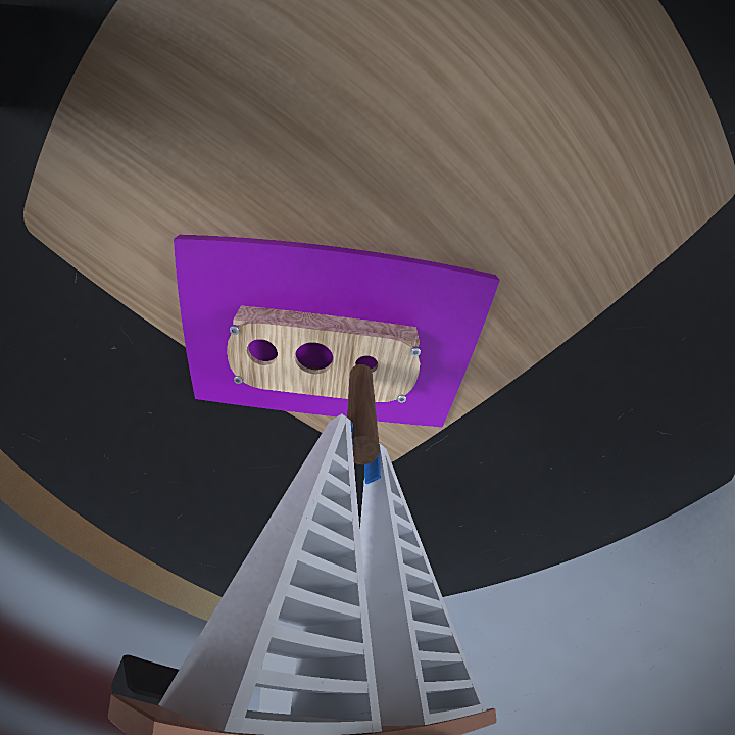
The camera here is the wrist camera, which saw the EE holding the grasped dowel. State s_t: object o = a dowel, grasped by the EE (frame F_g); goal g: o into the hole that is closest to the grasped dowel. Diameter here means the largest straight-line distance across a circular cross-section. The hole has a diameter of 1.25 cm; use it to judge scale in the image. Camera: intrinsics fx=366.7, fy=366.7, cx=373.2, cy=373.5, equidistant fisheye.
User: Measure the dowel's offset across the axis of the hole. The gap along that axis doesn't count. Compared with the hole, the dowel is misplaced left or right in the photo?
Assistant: Left
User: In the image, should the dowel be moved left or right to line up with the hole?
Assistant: Right
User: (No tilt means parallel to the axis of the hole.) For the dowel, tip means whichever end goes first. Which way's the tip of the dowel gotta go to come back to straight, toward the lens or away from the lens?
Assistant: Toward
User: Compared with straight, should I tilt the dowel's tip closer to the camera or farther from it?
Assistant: Closer to the camera.
